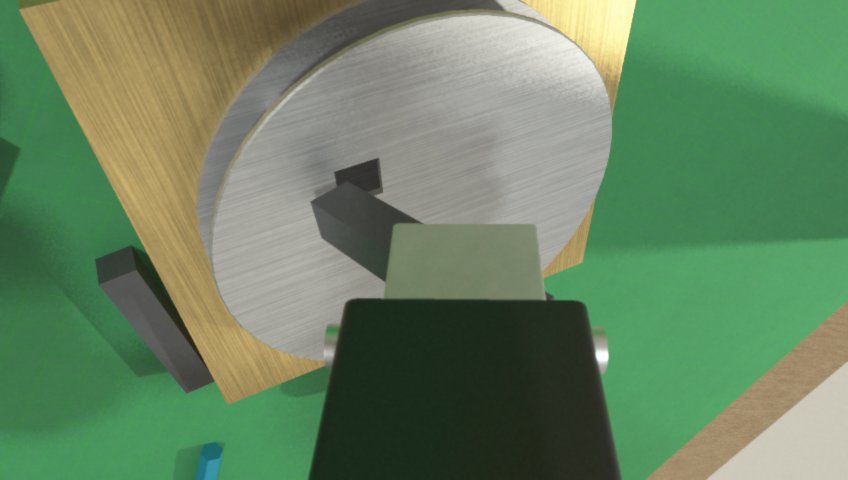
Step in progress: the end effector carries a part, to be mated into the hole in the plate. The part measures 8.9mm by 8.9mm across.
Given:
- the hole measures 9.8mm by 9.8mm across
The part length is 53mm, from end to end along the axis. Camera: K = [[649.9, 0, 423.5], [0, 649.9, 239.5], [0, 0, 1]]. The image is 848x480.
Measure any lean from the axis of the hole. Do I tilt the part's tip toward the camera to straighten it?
Yes.
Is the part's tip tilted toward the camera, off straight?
No.
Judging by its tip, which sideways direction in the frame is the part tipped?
Left
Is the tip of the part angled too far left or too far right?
Too far left
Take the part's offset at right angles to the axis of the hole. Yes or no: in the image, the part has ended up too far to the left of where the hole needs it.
Yes
